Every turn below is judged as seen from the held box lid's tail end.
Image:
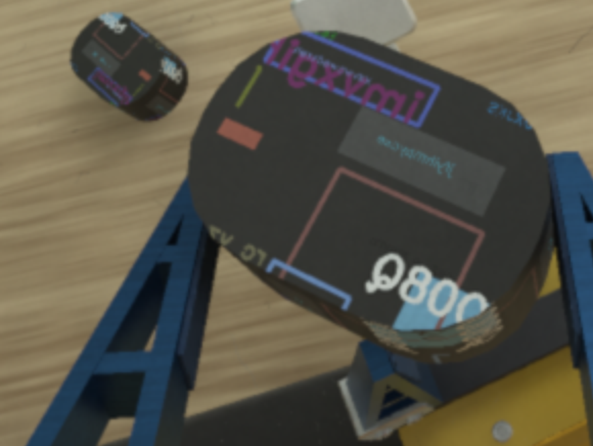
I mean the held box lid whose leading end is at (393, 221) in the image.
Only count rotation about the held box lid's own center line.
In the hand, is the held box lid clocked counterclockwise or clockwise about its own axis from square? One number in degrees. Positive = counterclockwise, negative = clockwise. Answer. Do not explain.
-29
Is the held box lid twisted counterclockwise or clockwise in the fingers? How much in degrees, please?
Clockwise, 29°
